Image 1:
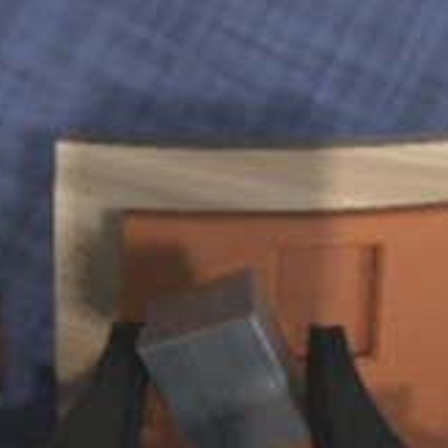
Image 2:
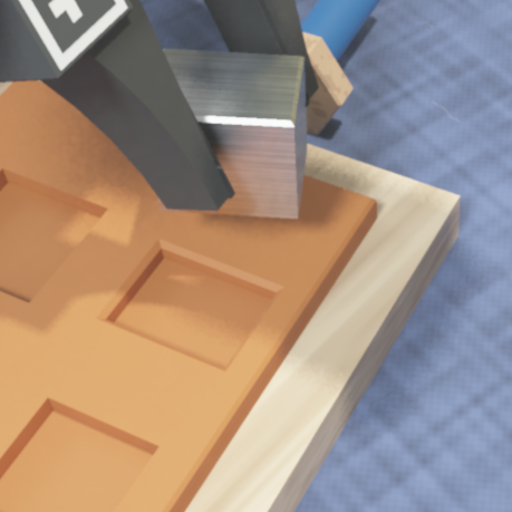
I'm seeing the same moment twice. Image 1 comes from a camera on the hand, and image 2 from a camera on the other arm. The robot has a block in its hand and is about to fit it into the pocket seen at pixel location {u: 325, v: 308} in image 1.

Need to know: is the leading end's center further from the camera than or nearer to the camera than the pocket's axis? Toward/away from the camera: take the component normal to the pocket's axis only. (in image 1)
Nearer

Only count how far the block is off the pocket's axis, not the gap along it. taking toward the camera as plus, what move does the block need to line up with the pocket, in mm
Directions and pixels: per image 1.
-5.1 mm
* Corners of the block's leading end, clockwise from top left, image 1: (154, 300), (247, 269), (300, 374), (208, 404)

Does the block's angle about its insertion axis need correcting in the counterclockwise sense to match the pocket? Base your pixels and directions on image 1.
No.

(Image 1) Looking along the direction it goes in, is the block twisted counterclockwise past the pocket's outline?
Yes.
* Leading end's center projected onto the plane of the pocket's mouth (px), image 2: (244, 232)

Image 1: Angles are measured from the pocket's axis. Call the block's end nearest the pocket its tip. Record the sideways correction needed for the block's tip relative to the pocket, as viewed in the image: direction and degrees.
Left, 3°

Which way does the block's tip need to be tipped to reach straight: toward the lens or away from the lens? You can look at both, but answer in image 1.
Toward the lens, by 3°.

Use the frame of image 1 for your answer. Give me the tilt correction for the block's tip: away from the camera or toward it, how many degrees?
Toward the camera, 3°
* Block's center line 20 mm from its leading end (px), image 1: (227, 393)
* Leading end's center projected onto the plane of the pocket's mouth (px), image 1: (223, 308)
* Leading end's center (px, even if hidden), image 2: (235, 182)
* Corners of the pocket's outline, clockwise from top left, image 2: (160, 244), (276, 288), (223, 364), (104, 315)

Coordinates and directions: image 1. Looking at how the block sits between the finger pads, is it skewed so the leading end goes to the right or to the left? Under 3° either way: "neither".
neither
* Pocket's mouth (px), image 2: (190, 302)
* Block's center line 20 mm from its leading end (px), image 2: (226, 92)
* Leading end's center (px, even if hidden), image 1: (227, 339)
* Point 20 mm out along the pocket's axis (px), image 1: (346, 354)

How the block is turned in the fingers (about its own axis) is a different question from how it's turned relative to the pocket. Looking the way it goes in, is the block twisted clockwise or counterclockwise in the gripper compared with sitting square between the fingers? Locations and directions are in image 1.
It's twisted counterclockwise in the gripper.
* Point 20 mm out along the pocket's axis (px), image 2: (171, 227)
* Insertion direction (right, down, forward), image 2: [0.02, 0.60, 0.80]

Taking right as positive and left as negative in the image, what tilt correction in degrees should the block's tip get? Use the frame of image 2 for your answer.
4°

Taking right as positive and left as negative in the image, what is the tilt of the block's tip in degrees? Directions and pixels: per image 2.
-4°

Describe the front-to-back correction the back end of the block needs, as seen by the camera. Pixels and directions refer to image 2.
Leaning toward the camera

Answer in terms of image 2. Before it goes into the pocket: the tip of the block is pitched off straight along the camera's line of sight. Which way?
Toward the lens

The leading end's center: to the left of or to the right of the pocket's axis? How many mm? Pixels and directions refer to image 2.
Right, 12.0 mm

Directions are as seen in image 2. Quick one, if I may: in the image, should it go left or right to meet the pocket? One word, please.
left
